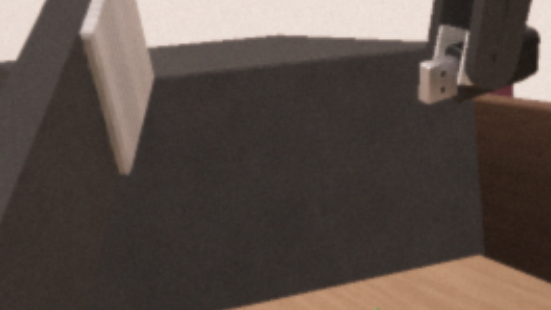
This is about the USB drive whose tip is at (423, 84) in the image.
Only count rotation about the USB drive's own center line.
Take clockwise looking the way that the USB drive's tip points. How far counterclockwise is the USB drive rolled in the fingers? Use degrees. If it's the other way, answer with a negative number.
8.1

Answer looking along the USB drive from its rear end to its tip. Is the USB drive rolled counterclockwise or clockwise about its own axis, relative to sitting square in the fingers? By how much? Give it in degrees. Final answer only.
Counterclockwise, 8.1 degrees
